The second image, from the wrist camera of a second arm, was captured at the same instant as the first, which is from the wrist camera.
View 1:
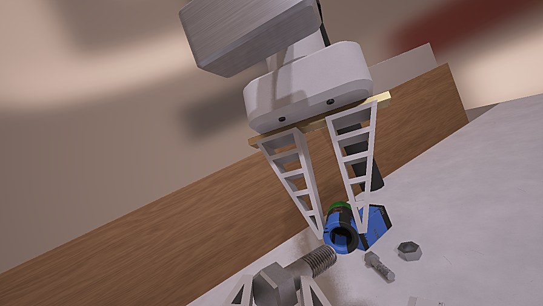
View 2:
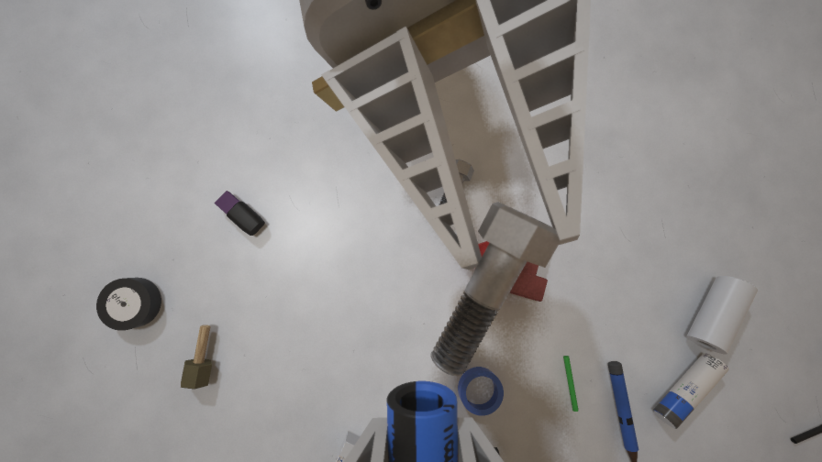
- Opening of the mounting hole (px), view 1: (340, 238)
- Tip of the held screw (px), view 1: (328, 253)
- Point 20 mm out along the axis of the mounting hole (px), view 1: (339, 255)
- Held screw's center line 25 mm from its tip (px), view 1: (302, 271)
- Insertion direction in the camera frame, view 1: [0.33, -0.11, 0.94]
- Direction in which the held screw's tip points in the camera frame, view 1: [0.73, -0.06, 0.68]
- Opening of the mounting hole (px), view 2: (421, 396)
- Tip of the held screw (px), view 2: (446, 363)
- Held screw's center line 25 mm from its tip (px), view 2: (483, 296)
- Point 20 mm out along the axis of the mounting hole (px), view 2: (420, 331)
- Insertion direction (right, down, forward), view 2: [0.02, 1.00, 0.04]
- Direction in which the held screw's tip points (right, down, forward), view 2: [-0.41, 0.88, 0.22]
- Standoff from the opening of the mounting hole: 8.2 mm
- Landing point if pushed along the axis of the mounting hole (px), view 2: (447, 389)
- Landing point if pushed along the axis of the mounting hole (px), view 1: (329, 247)
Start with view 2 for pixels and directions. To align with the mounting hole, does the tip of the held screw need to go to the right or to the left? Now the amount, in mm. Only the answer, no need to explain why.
7.9 mm left
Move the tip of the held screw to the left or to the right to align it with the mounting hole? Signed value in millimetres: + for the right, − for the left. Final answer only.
-7.9
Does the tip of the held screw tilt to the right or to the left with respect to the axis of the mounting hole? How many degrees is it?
27° left
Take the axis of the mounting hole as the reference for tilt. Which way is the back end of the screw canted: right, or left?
It's canted right.
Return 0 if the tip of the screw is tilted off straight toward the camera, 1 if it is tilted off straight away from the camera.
1
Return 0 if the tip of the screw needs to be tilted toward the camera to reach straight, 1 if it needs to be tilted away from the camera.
0
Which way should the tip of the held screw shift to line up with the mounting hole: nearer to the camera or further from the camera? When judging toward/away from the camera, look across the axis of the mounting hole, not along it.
Nearer
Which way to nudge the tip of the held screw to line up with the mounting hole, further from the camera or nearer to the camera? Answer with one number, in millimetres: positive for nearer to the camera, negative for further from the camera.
4.9
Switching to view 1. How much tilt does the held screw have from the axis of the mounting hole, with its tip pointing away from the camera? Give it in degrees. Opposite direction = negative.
0
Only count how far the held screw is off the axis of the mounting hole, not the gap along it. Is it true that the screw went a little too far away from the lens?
Yes
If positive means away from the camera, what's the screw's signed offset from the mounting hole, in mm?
+7.2 mm
